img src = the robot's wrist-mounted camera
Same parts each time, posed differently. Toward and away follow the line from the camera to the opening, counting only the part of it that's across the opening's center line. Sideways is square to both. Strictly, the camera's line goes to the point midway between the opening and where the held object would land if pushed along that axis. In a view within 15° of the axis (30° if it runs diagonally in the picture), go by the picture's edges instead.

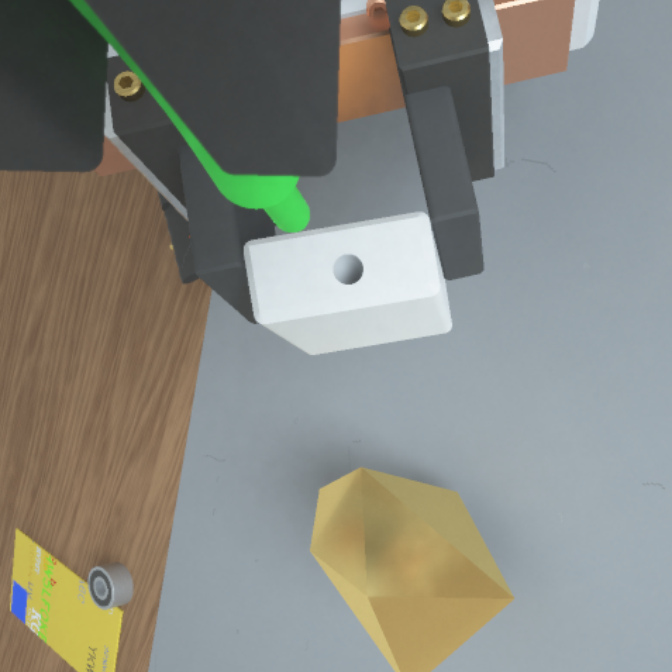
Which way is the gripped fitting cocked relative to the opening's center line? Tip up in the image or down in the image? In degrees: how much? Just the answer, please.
0°

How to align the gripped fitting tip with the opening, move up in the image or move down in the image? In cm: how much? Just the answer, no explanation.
0.29 cm up

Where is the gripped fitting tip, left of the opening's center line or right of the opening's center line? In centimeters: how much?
0.01 cm left
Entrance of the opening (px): [348, 269]

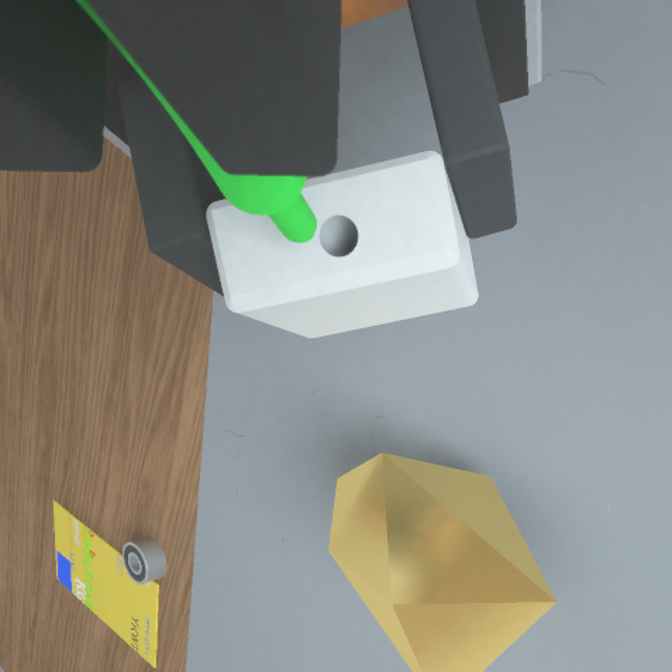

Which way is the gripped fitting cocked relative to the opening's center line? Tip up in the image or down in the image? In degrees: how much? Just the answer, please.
9° down

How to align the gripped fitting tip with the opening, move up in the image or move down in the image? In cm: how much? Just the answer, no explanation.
0.02 cm down

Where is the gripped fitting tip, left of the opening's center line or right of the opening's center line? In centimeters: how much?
0.42 cm left
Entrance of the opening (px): [338, 236]

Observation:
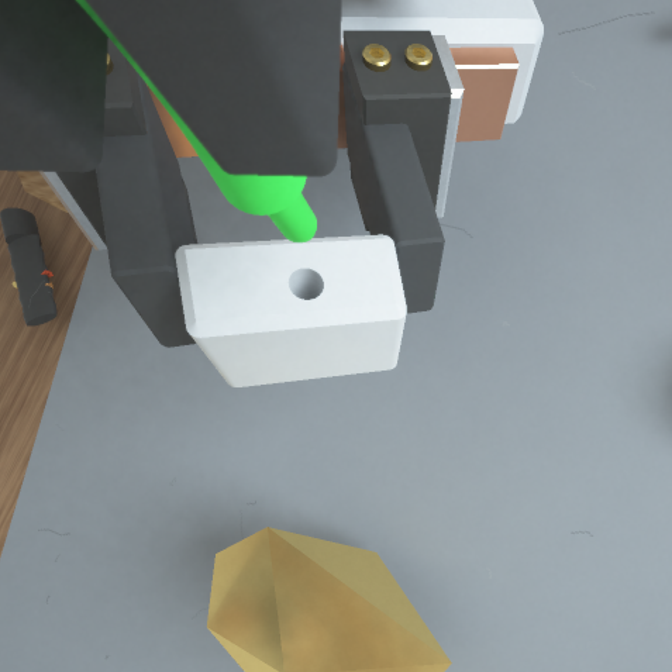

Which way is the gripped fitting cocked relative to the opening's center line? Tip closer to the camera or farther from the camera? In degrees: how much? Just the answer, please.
3° farther

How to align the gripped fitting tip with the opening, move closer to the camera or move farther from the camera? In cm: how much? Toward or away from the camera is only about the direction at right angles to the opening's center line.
0.12 cm farther

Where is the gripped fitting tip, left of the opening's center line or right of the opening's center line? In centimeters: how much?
0.09 cm right
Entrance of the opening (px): [306, 283]

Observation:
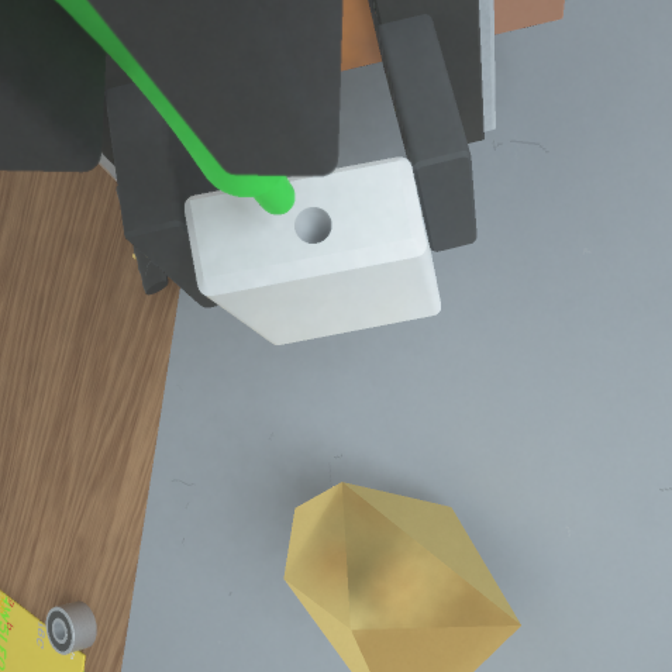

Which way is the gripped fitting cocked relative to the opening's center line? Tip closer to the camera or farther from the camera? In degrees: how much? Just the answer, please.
8° farther

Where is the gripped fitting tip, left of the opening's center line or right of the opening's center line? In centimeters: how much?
0.20 cm left
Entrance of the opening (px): [313, 225]

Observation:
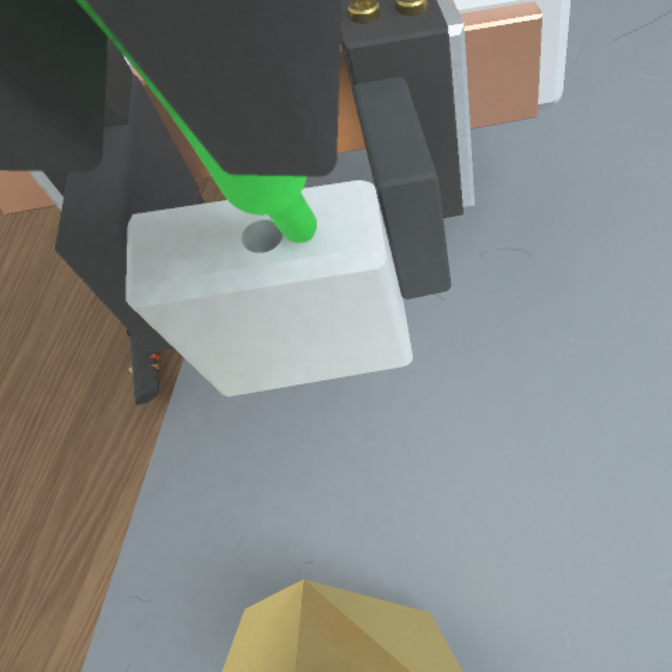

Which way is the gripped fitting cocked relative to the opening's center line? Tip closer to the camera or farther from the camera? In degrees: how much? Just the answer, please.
14° farther

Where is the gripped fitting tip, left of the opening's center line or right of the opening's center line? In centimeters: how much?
0.53 cm right
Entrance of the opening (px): [262, 236]

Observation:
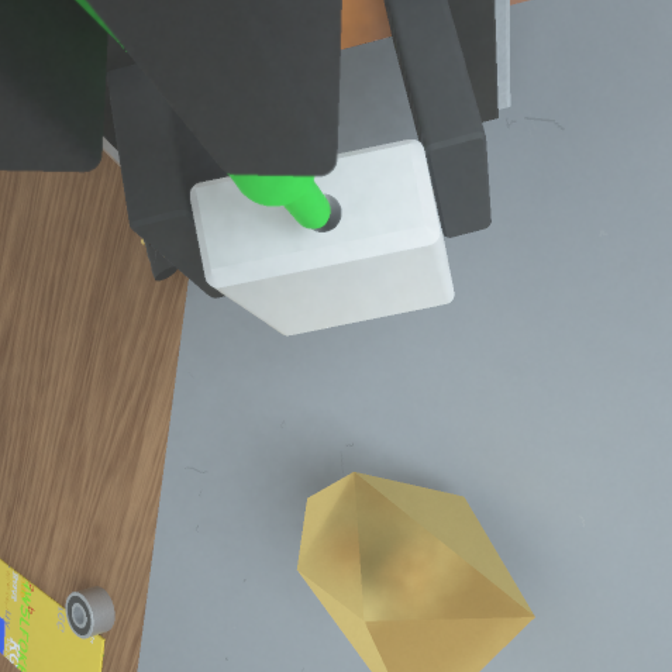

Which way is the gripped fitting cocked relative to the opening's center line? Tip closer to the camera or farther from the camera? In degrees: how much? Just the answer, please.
1° farther

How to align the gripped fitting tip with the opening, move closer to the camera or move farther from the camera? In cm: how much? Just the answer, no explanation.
0.25 cm farther
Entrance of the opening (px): [322, 213]

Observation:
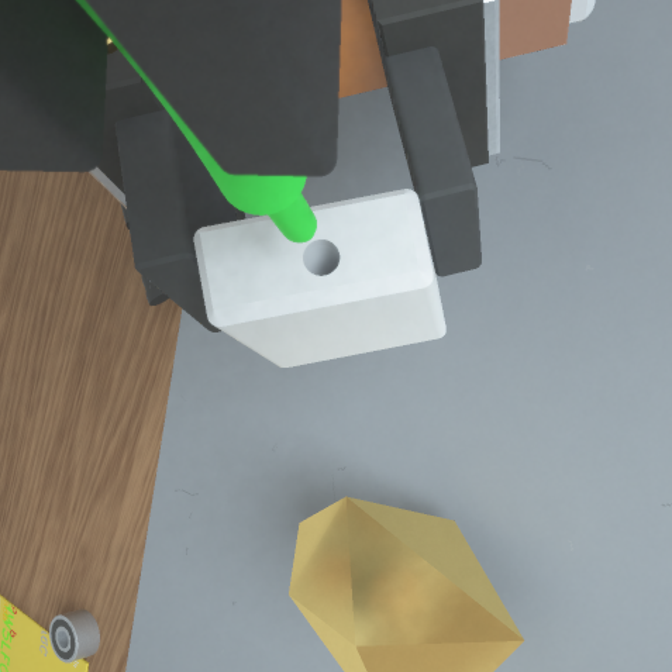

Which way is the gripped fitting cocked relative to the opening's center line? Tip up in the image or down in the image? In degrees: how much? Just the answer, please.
0°

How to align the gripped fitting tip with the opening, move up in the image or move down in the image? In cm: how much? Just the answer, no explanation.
0.00 cm

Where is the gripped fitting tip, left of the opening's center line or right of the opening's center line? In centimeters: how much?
0.00 cm
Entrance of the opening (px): [321, 257]

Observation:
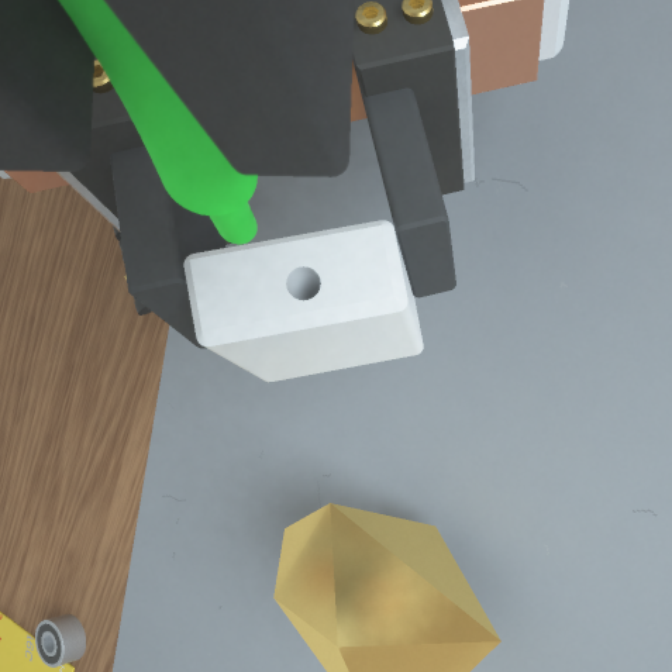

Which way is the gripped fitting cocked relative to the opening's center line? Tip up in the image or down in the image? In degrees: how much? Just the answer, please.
1° down

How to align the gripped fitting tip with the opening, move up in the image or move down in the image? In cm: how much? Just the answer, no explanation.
0.08 cm down

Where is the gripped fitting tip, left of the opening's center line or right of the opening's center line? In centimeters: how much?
0.36 cm left
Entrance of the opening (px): [303, 283]
